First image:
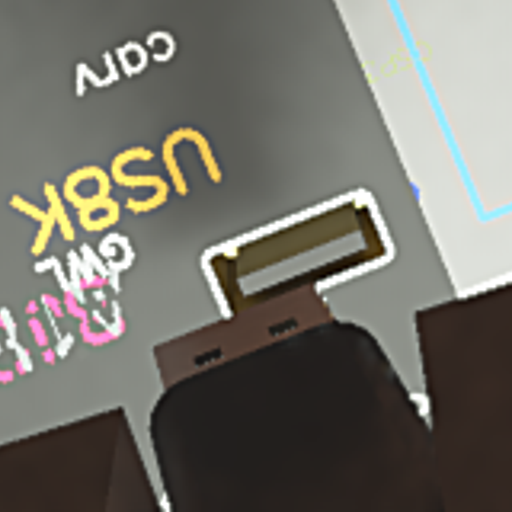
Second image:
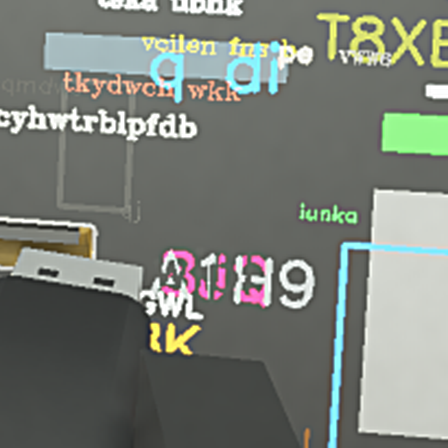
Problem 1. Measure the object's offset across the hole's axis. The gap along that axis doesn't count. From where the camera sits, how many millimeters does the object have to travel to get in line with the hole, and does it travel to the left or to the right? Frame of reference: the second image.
4.8 mm, to the left

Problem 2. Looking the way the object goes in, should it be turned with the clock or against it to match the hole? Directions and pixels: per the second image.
Against it

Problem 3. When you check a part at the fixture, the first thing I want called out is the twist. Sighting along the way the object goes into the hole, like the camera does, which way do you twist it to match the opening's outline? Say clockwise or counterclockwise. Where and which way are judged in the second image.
counterclockwise

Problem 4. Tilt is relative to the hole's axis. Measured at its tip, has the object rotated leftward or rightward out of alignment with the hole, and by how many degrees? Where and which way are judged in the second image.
Rightward, 7.3°
